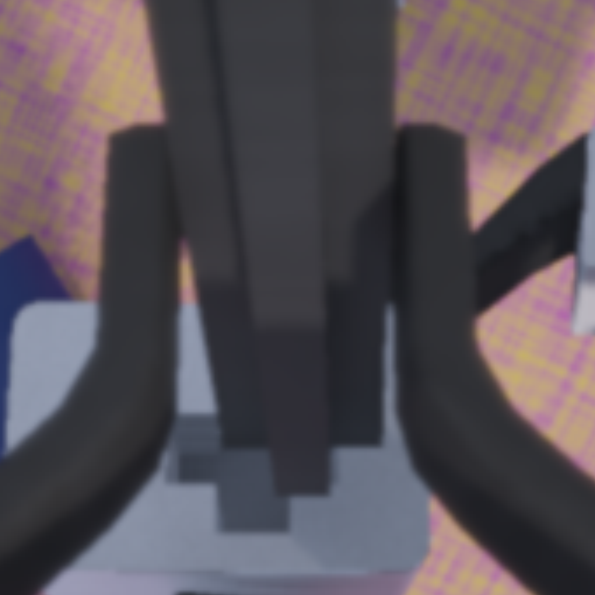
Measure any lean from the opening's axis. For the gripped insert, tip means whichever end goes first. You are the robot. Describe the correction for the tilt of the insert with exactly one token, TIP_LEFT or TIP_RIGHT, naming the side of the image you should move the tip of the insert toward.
TIP_LEFT
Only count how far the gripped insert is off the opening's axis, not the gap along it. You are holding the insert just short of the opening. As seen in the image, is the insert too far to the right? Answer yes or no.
Yes
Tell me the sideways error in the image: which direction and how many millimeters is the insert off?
Right, 5 mm
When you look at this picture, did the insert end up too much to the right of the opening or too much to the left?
right
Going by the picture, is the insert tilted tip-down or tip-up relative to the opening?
tip-down
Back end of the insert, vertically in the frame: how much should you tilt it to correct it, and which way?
11°, down
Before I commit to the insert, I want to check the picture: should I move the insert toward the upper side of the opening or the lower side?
Move it toward the lower side in the picture.
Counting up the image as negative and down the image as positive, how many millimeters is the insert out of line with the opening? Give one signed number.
-1 mm
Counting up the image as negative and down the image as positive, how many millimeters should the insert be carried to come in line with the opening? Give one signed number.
+1 mm
